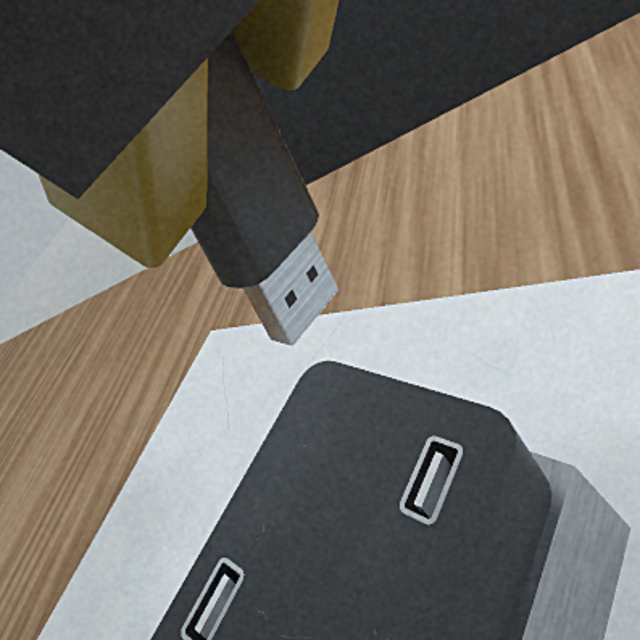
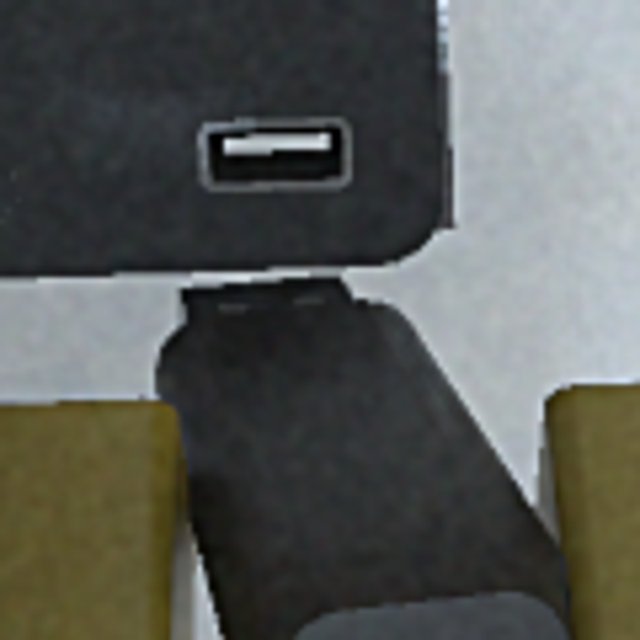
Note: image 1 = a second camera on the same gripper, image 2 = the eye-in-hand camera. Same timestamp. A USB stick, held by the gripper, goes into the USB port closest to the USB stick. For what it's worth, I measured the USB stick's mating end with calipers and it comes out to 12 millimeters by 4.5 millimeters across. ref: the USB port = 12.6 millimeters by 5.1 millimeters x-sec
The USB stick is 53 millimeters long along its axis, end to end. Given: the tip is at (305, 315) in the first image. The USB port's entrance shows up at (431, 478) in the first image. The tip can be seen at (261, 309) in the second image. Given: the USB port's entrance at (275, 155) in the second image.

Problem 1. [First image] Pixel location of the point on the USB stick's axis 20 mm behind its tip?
(247, 201)
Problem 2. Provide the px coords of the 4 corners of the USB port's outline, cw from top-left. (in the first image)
(432, 439), (459, 449), (430, 520), (403, 507)
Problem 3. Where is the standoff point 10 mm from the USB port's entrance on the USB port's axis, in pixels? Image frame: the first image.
(405, 444)
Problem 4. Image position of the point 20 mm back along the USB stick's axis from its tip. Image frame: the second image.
(307, 412)
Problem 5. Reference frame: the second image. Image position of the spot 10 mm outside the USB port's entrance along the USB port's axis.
(272, 184)
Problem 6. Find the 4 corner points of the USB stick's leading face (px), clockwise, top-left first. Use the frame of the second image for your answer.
(177, 286), (341, 271), (343, 331), (180, 347)
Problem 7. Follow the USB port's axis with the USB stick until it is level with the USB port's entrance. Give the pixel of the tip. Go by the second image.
(275, 155)
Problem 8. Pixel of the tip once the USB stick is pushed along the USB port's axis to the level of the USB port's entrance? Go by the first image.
(431, 478)
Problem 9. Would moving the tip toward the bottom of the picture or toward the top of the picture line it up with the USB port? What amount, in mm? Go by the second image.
0.0 mm
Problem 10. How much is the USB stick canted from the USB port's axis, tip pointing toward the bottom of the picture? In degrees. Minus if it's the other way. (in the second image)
0
